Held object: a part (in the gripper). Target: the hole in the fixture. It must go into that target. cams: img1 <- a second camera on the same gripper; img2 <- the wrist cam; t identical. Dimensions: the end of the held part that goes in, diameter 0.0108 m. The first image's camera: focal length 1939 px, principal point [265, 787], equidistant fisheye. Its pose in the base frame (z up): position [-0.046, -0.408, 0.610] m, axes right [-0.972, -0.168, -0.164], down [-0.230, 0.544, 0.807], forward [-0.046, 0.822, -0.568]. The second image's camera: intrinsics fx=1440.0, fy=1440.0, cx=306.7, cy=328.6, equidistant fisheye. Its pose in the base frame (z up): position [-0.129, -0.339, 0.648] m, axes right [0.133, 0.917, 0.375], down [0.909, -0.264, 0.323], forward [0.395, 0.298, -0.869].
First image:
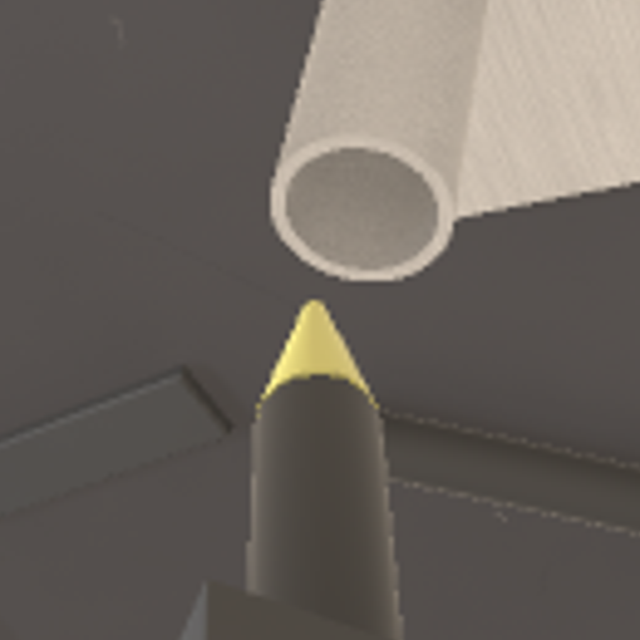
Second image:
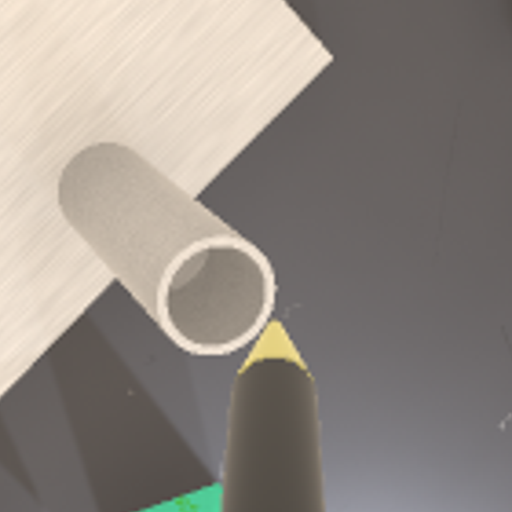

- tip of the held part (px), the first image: [314, 311]
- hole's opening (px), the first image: [361, 210]
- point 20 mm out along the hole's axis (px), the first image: [333, 338]
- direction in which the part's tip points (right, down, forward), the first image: [0.01, -0.58, 0.81]
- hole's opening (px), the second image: [216, 296]
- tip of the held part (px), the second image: [274, 327]
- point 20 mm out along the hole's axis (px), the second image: [263, 340]
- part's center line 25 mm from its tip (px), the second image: [274, 389]
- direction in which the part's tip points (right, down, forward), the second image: [-0.02, -0.32, 0.95]
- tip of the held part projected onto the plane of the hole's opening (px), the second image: [246, 302]
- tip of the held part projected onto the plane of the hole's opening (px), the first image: [331, 237]
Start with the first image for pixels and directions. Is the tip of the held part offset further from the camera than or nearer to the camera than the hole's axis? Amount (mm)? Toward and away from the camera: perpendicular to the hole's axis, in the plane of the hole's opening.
further, 4 mm
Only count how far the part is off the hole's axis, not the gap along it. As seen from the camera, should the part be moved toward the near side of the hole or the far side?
near
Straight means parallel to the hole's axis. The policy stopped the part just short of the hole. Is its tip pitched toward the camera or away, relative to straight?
Its tip is pitched away from the camera.
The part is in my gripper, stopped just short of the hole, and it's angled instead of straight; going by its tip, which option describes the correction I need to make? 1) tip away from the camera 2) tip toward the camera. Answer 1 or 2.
2
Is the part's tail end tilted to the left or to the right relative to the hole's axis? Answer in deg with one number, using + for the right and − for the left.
6
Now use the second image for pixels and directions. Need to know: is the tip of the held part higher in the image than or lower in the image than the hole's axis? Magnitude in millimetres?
lower, 2 mm
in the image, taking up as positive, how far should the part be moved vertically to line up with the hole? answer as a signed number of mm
+2 mm
